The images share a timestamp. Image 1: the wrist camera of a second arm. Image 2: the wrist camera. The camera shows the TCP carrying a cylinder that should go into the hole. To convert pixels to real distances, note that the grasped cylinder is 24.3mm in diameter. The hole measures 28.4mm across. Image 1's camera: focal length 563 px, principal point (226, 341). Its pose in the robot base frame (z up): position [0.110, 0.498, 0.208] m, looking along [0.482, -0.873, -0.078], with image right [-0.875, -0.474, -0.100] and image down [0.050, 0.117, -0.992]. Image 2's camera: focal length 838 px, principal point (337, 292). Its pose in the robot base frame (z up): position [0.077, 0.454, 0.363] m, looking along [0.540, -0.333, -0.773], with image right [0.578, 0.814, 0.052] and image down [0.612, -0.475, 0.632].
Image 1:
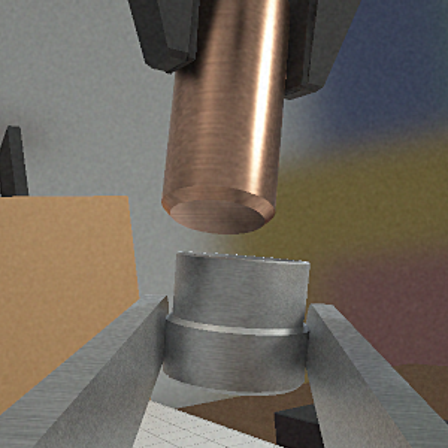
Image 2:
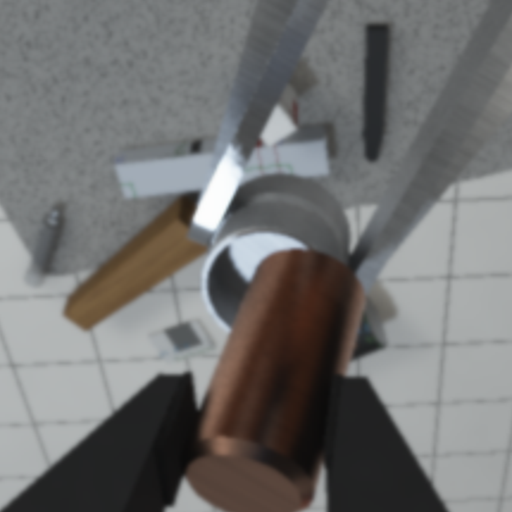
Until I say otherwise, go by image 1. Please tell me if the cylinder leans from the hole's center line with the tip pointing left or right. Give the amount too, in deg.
0 degrees
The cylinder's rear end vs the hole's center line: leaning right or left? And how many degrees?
0 degrees
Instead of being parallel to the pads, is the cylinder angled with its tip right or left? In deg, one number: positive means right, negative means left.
-9
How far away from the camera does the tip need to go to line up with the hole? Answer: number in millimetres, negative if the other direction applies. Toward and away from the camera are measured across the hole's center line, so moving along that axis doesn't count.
+10.2
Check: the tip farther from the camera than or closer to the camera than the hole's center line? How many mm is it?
10.2 mm closer
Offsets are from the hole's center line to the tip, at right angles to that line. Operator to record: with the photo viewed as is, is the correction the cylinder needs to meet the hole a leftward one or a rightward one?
Rightward
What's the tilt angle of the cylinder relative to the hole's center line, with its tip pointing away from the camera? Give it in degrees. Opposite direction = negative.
-18
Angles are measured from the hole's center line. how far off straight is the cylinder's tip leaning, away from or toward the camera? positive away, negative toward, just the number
-18°
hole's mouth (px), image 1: (243, 256)
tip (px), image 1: (217, 218)
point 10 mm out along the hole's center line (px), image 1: (246, 213)
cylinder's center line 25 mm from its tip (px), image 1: (227, 109)
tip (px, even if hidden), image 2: (310, 284)
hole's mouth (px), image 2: (268, 290)
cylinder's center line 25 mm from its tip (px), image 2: (280, 375)
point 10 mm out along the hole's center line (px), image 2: (262, 313)
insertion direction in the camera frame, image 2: [0.07, -0.50, 0.87]
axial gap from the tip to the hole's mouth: 7.9 mm
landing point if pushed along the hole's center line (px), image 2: (314, 267)
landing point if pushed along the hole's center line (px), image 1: (214, 255)
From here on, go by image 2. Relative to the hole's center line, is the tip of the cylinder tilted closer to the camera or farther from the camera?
closer
